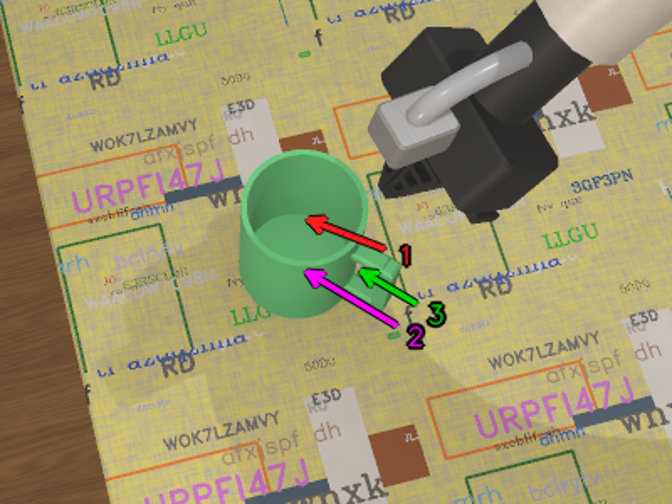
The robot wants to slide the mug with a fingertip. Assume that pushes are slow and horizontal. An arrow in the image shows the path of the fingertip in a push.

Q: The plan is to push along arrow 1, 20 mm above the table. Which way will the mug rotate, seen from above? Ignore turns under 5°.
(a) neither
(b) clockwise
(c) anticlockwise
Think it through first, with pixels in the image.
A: The push goes from (383, 248) to (309, 220).
In the image, it goes mostly left.
The center of mass is at (308, 245). Projected to the push's height, it's at (306, 257).
The push's line passes above the center of mass.
Pushing left, above the center of mass, turns it counterclockwise.
Answer: c
